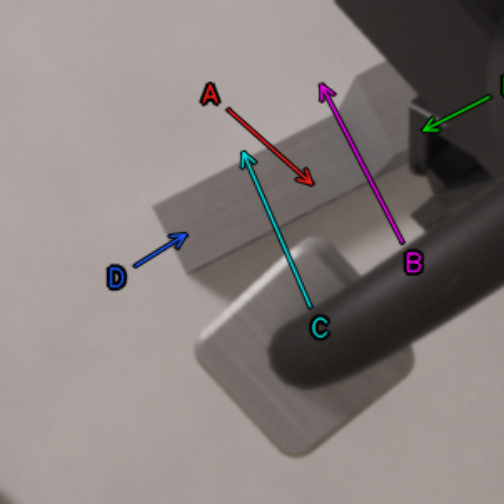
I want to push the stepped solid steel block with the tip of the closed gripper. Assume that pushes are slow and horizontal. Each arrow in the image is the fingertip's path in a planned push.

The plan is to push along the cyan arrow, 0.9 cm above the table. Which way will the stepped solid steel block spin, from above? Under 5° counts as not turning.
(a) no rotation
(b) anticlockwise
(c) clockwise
c

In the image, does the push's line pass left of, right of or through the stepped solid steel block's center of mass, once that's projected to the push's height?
Left of it

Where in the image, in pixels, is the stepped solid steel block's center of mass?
(349, 144)

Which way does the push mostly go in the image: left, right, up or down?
up
